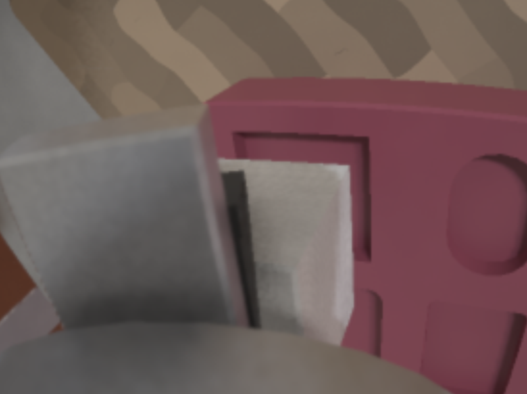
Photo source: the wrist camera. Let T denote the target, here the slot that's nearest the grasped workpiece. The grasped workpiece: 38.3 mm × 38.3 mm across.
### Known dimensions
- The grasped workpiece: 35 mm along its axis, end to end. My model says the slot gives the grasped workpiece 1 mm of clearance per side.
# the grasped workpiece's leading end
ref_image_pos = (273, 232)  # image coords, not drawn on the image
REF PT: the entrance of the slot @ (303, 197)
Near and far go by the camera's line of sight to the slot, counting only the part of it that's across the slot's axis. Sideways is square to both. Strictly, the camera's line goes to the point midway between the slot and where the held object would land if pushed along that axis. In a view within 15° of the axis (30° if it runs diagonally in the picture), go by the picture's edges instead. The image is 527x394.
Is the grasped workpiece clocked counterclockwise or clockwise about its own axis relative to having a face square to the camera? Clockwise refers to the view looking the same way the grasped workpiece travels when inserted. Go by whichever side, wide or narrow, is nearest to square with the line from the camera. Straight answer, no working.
Counterclockwise

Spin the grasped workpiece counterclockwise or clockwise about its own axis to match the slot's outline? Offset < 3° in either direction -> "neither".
neither

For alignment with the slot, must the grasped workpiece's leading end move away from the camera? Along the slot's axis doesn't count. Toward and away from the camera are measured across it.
Yes

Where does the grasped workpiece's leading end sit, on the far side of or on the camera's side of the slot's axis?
Camera's side

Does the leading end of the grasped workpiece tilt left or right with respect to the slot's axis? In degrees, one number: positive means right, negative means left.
-2

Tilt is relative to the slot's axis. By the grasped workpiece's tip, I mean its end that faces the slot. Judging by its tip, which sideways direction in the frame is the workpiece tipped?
Left

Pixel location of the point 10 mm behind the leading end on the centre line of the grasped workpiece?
(257, 257)

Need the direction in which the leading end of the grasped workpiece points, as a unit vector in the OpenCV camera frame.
[0.34, -0.60, 0.73]

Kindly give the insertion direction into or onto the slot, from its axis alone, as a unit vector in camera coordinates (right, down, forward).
[0.37, -0.57, 0.73]

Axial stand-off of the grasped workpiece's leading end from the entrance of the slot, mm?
29 mm

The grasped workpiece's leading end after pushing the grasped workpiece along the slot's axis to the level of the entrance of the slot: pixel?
(312, 179)

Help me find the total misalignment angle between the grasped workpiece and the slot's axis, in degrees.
2
